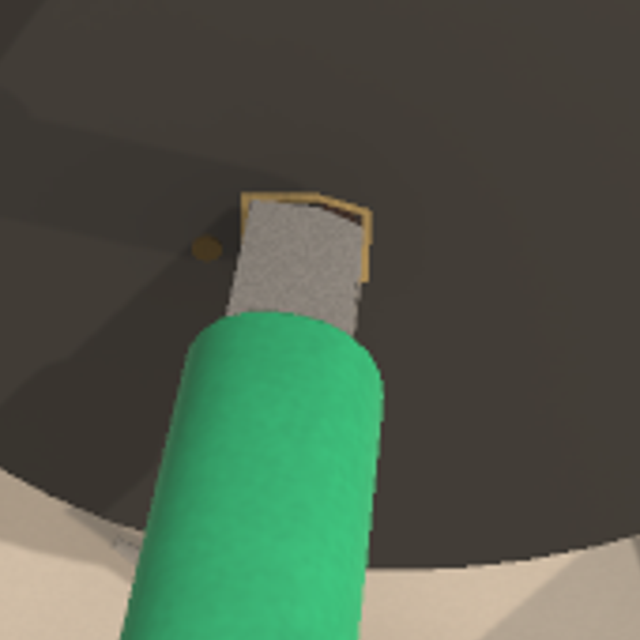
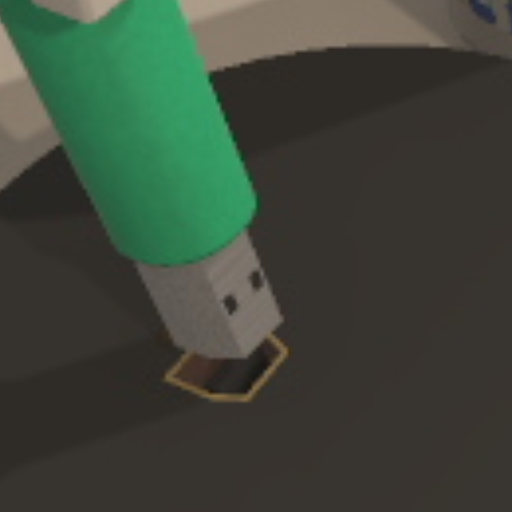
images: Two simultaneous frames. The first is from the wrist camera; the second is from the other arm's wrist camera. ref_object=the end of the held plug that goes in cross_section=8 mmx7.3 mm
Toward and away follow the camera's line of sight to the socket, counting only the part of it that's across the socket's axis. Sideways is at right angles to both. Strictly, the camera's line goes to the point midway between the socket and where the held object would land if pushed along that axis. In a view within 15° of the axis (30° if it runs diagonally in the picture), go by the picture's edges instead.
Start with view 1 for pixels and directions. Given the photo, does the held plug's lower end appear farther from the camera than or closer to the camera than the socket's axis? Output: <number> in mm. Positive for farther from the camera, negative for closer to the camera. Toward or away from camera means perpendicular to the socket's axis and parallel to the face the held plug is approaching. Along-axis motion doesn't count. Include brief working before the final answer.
View 1: tip at [306, 251], socket at [305, 245]
View 2: tip at [234, 331], socket at [231, 360]
Let g be the gap along the axis, d the offset away from view 1's camera, and s the offset to the right in view 1
s ≈ 0.0 mm
In view 1 it looks 0.4 mm out along the axis: 0.71 g + 0.7 d = 0.4
In view 2 it looks 2.3 mm out along the axis: 0.69 g - 0.47 d - 0.56 s = 2.3
Solving: g = 2.2 mm, d = -1.7 mm
Answer: -1.7
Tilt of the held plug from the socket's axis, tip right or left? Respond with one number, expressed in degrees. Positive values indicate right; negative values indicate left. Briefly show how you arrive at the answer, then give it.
Tip at [306, 251]
20 mm back along its center line: [266, 486]
If it were straight, that would be at [321, 510]
The difference has a component of 53.3 px left
At about 17.79 px/mm, that's 53.3 / 17.79 = 3.0 mm
Its back end leans asin(3.0 / 20) = 9° that way, so its tip points right
Answer: +9
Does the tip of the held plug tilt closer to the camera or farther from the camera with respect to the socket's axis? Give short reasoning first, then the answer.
Tip at [306, 251]
20 mm back along its center line: [266, 486]
If it were straight, that would be at [321, 510]
The difference has a component of 21.6 px closer to the camera
At about 11.59 px/mm, that's 21.6 / 11.59 = 1.9 mm
Its back end leans asin(1.9 / 20) = 5° that way, so its tip points farther from the camera
Answer: Farther
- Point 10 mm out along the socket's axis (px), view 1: [311, 362]
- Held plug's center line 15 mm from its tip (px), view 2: [173, 195]
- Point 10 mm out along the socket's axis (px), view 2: [199, 286]
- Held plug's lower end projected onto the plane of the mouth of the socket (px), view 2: [241, 347]
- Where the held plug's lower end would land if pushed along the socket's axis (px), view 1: [304, 227]
